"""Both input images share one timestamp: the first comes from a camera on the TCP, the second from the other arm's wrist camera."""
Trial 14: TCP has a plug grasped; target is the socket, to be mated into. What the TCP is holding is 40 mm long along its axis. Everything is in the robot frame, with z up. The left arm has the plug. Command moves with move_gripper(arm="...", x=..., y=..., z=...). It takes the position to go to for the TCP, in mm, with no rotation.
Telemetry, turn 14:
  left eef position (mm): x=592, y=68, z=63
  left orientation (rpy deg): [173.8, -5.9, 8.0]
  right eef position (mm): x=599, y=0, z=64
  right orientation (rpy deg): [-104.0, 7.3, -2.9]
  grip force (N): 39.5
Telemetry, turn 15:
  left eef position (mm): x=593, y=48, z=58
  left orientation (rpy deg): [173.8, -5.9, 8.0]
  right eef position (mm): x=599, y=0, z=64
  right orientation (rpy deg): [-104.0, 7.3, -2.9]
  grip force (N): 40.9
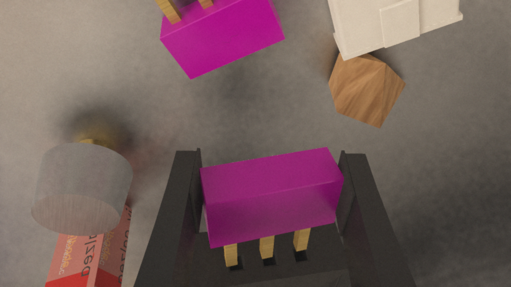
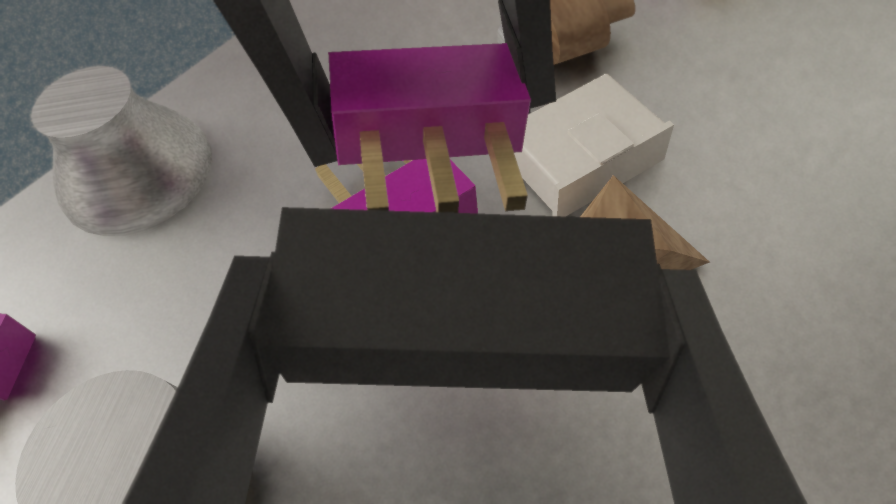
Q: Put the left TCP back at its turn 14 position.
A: move_gripper(arm="left", x=592, y=68, z=63)
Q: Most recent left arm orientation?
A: [173.8, -5.9, 8.0]
